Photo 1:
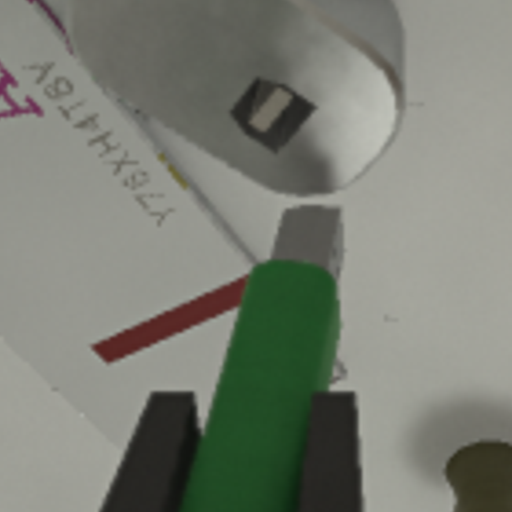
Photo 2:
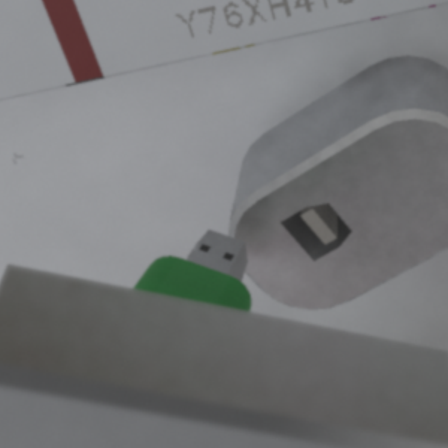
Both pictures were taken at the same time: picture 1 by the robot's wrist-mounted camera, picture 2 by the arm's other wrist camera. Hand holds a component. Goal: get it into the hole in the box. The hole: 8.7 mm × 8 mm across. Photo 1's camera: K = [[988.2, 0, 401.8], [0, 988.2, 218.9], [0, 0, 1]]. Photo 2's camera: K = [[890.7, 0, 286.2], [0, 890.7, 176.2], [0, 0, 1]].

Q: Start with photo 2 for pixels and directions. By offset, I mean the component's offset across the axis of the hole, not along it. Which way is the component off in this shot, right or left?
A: It's off to the left.
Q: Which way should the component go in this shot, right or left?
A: It should go right.
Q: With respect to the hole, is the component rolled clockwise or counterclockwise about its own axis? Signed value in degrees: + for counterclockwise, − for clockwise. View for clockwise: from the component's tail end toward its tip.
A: 39
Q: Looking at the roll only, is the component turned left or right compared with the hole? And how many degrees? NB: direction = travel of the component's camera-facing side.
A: 39 deg left
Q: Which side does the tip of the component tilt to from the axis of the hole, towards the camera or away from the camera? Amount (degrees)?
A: 8 deg away
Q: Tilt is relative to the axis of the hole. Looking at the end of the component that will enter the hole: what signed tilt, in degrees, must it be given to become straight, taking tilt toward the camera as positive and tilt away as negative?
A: 8°
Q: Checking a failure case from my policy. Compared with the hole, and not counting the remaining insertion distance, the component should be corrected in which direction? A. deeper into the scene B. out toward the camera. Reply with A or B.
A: B
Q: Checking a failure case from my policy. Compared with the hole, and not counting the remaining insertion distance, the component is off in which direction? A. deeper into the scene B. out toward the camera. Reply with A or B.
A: A
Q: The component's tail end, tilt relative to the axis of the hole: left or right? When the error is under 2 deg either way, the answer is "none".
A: Left
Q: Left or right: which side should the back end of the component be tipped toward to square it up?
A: Right
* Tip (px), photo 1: (314, 226)
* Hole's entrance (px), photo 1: (270, 113)
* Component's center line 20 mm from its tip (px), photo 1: (283, 355)
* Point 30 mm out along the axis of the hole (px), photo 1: (236, 267)
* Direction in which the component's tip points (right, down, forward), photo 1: [0.11, -0.71, 0.69]
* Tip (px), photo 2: (221, 255)
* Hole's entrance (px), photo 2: (318, 229)
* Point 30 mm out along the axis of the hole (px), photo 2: (310, 370)
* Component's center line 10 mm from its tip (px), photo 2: (201, 288)
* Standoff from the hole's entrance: 5.2 mm
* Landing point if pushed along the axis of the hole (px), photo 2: (225, 235)
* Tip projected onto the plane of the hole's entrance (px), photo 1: (317, 202)
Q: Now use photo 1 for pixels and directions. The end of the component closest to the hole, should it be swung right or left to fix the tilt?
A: It should be swung left.
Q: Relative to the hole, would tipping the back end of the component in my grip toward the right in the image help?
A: Yes
